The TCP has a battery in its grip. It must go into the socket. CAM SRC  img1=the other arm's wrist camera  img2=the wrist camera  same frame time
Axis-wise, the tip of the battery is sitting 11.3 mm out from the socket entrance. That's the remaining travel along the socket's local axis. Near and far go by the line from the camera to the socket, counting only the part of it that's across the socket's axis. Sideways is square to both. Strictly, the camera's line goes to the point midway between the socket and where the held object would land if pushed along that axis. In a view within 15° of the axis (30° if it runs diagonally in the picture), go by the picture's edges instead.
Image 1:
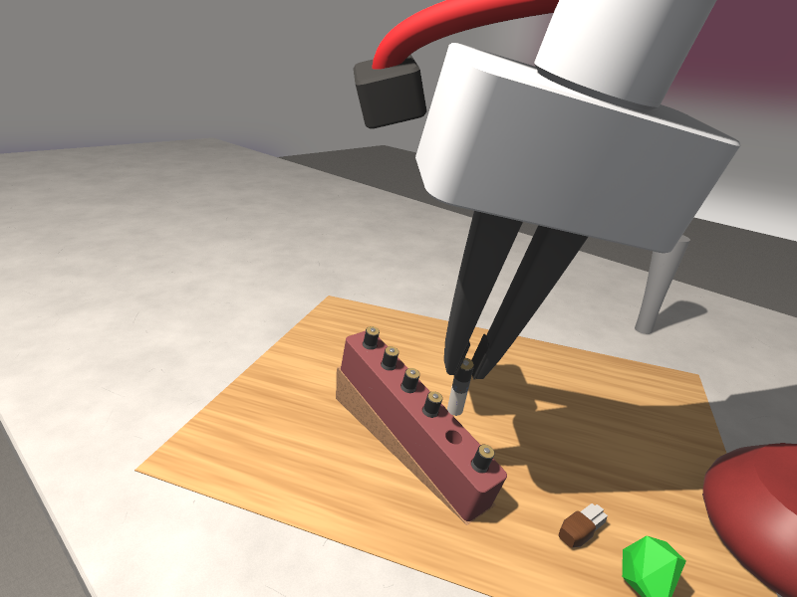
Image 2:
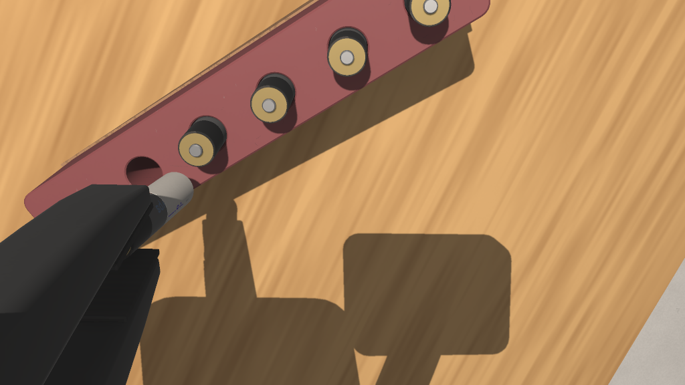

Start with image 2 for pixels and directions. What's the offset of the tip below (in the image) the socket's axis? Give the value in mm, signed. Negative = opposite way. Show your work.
Tip at [176, 189], socket at [143, 174]
Gap along the axis ≈ 11.3 mm
Pushed straight in, it lands at [186, 175]
Its miss has a component of 0.5 px toward the bottom of the picture
Scale that way ≈ 3.07 px/mm
Offset = 0.5 / 3.07 = 0.2 mm
Answer: 0.2
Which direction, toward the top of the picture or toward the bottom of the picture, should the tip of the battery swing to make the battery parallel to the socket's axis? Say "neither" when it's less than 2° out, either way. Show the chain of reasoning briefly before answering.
Tip at [176, 189]
10 mm back along its center line: [164, 198]
If it were straight, that would be at [166, 203]
The difference has a component of 4.2 px toward the top of the picture
At about 3.38 px/mm, that's 4.2 / 3.38 = 1.2 mm
Its back end leans asin(1.2 / 10) = 7° that way, so its tip points toward the bottom of the picture
Answer: up
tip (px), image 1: [455, 409]
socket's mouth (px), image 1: [454, 436]
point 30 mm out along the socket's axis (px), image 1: [466, 405]
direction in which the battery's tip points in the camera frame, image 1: [-0.07, 0.77, 0.63]
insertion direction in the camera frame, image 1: [-0.19, 0.79, 0.58]
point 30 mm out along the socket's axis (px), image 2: [106, 215]
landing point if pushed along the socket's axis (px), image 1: [450, 420]
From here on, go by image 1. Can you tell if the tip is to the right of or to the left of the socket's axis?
left
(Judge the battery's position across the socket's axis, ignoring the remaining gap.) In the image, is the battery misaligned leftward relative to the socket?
Yes
